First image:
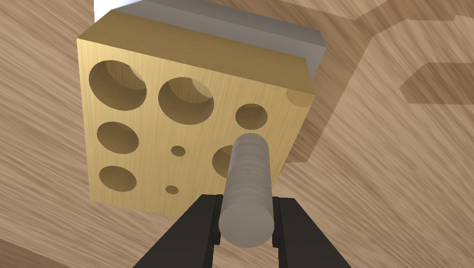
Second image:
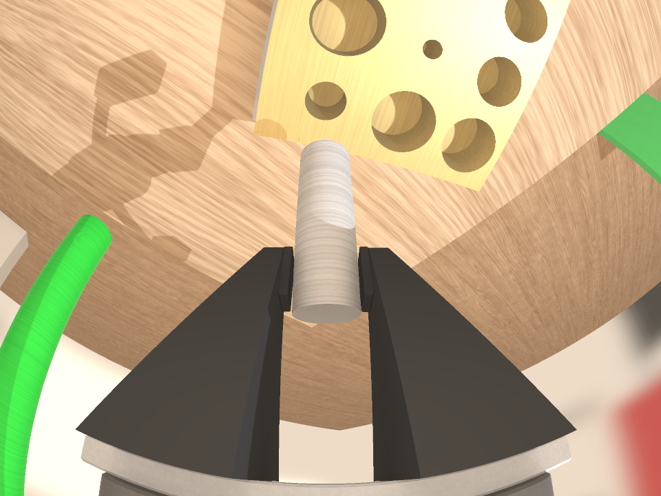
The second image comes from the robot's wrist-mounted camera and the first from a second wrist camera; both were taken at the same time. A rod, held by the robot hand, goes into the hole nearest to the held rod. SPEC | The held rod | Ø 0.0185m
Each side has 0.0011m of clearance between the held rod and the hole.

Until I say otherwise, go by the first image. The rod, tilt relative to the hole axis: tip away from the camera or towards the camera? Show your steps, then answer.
If it were straight, the rod would be seen about 41° from end-on
It's seen about 25° from end-on
Its tail end leans 41 - 25 = 16° towards the camera, so its tip points away from the camera
Final answer: away
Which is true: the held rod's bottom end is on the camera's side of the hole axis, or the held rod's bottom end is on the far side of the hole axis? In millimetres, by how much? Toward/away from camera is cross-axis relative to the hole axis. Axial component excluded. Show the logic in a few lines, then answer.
The first image: tip at [250, 149], hole at [251, 117]
The second image: tip at [324, 158], hole at [325, 101]
Let g be the gap along the axis, d the offset away from the first image's camera, and s the offset to the right in the first image
s ≈ 0.0 mm
In the first image it looks 16.6 mm out along the axis: 0.57 g + 0.82 d = 16.6
In the second image it looks 21.8 mm out along the axis: 0.25 g - 0.97 d + 0.02 s = 21.8
Solving: g = 44.8 mm, d = -10.9 mm
Final answer: 10.9 mm to the camera's side
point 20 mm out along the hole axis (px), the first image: [250, 136]
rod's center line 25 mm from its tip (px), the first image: [249, 173]
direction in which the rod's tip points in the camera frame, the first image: [0.06, -0.37, 0.93]
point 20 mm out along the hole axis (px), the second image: [325, 112]
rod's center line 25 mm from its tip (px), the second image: [325, 209]
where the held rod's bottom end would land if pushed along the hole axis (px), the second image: [325, 121]
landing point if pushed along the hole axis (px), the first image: [251, 102]
